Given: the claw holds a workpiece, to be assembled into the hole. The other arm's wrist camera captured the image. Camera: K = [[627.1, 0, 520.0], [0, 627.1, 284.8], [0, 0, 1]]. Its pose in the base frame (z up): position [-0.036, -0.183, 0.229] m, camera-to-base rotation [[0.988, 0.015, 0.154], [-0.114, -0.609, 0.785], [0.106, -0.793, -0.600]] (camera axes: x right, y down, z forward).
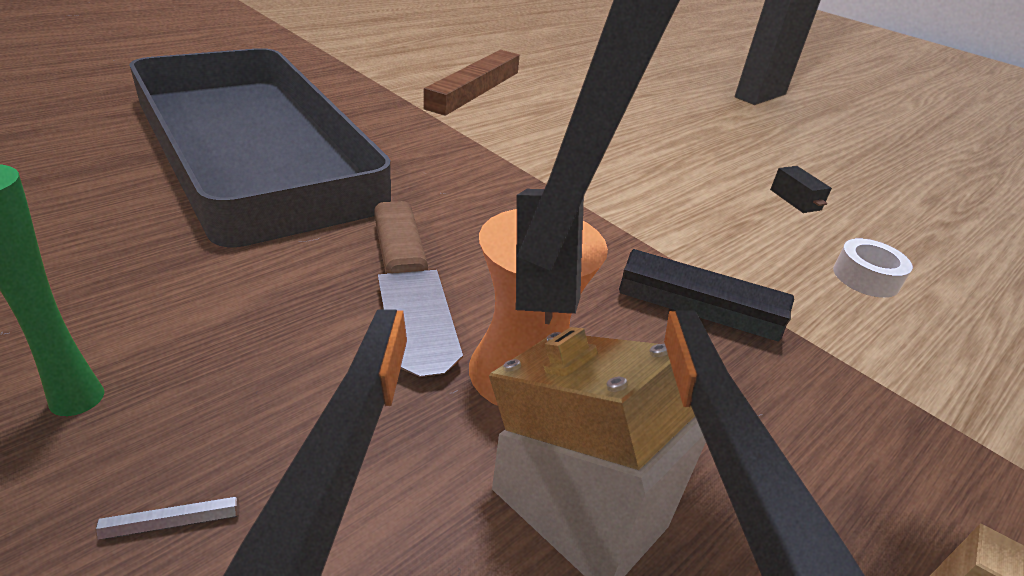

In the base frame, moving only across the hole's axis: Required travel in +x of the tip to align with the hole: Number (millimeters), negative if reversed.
3.0
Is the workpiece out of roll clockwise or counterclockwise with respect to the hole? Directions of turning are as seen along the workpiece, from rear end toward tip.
counterclockwise
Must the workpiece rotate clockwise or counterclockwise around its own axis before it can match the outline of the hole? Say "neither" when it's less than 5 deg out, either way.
clockwise
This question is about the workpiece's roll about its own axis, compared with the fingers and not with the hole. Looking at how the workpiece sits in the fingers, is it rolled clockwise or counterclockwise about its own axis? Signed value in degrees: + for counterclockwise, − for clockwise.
-2
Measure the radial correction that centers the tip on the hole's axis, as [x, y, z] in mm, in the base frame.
[3.0, -0.3, 1.2]
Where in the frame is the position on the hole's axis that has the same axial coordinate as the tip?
(559, 318)
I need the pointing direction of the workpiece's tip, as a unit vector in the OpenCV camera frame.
[-0.01, 0.97, 0.25]
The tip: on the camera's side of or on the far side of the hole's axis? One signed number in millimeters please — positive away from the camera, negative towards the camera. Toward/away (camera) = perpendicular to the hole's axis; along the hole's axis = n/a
0.4
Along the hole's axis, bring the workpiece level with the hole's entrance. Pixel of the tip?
(553, 338)
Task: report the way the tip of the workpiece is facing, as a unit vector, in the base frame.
[0.04, -0.39, -0.92]
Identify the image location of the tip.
(548, 320)
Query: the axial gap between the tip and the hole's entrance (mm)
5.6
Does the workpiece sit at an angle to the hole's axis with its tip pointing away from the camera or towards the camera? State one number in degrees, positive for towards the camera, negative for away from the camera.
1
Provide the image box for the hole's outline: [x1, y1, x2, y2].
[553, 330, 575, 342]
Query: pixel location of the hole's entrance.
(564, 336)
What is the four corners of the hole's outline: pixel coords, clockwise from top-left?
(553, 341), (571, 330), (575, 330), (558, 342)
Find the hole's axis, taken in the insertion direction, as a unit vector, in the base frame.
[0.31, -0.38, -0.87]
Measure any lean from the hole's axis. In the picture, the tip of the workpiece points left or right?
left
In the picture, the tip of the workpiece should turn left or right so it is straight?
right
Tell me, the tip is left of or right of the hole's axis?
left
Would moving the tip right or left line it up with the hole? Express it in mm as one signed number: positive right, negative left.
3.2
